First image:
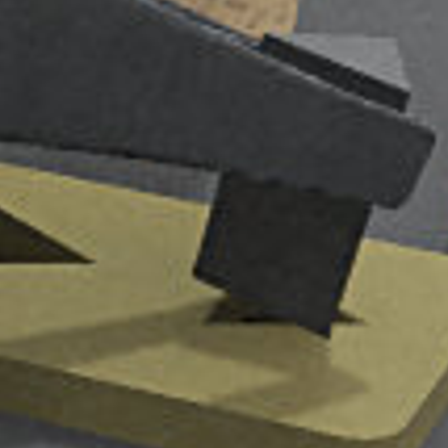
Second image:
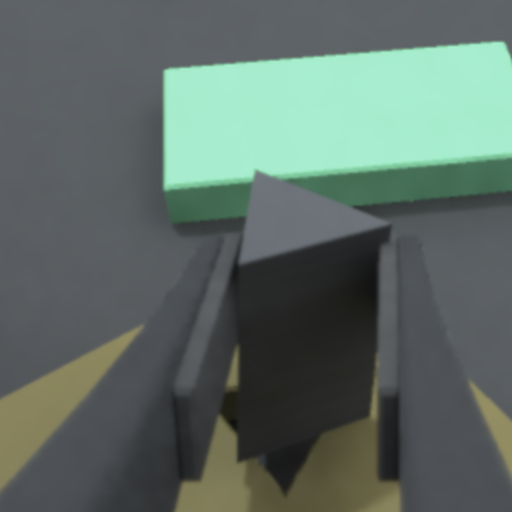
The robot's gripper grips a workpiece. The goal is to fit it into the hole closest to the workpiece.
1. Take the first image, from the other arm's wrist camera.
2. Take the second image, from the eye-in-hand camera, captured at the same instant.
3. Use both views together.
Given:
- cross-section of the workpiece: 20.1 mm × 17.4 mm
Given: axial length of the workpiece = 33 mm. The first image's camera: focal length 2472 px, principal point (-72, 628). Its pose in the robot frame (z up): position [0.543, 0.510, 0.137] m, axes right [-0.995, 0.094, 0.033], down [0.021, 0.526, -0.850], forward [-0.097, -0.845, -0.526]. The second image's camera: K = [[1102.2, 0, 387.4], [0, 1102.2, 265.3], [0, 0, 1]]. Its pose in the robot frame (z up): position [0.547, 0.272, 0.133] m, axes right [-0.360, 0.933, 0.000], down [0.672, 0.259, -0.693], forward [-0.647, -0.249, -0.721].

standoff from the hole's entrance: 1 mm

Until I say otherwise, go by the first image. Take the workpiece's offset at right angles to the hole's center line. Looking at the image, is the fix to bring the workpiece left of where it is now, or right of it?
The fix is to bring it left.
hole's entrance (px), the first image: (271, 302)
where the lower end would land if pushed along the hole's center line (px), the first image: (277, 305)
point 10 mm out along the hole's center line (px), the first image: (280, 229)
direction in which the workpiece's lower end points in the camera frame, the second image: [-0.09, 0.79, 0.60]

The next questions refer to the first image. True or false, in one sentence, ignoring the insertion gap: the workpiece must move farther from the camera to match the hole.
True, it must move farther from the camera.
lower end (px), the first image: (278, 296)
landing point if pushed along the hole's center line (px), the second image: (287, 416)
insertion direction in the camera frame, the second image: [0.00, 0.69, 0.72]

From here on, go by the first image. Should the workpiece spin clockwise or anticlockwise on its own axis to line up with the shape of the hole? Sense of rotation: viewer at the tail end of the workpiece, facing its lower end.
anticlockwise

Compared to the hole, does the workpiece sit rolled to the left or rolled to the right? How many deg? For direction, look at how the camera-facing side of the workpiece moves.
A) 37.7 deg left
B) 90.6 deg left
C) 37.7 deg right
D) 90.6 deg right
A
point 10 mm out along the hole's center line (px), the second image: (274, 373)
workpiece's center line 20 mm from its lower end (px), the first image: (325, 151)
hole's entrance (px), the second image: (279, 418)
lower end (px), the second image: (286, 411)

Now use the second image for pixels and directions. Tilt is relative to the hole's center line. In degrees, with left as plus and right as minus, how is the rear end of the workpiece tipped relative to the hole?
-6.4°
